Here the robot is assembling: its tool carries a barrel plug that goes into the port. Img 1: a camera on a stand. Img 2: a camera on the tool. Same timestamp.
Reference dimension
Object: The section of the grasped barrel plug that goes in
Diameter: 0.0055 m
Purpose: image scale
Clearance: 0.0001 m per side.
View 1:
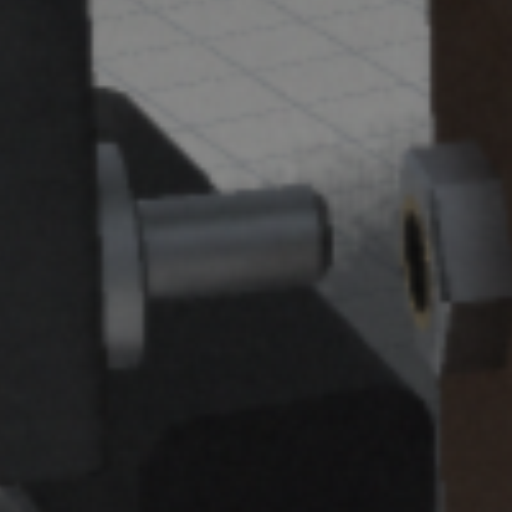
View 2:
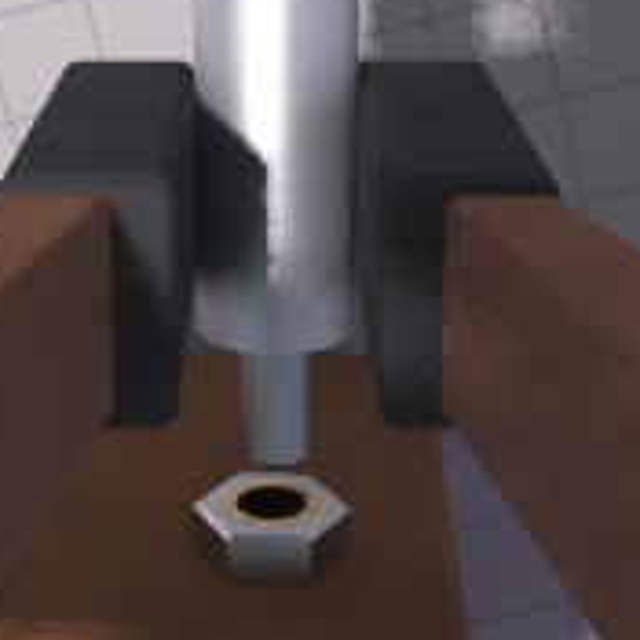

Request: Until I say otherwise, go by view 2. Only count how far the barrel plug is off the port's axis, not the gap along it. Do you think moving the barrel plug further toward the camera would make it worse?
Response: Yes
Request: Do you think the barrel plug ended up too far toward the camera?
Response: Yes
